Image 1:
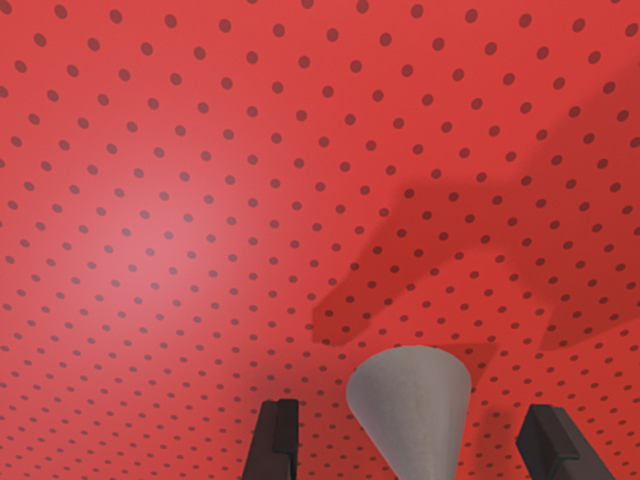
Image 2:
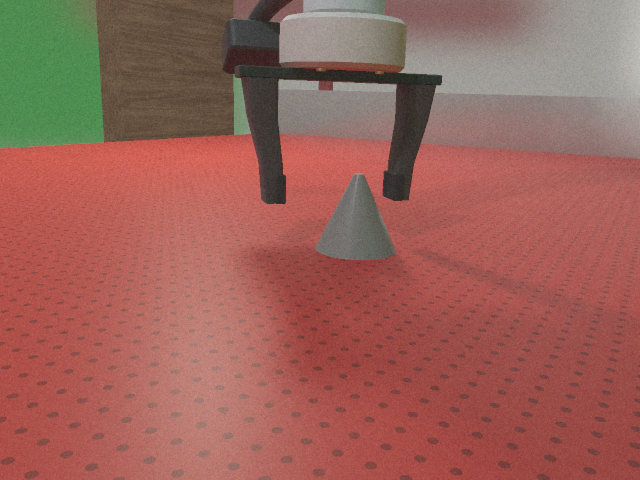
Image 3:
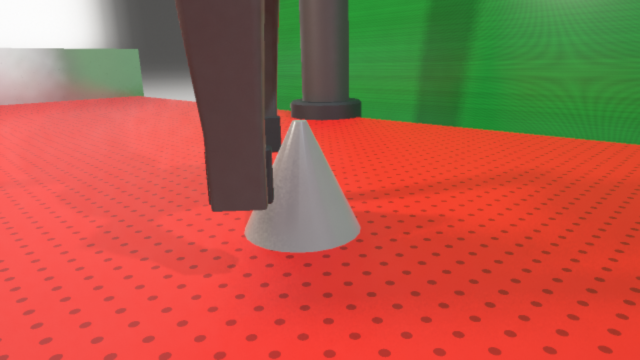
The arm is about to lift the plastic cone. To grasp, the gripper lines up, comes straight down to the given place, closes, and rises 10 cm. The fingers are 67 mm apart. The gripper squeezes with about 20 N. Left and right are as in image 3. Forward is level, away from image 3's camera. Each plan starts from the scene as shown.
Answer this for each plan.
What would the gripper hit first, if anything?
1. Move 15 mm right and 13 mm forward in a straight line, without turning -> Nothing
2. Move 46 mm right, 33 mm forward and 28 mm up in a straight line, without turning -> Nothing
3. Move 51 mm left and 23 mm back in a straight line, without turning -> Nothing
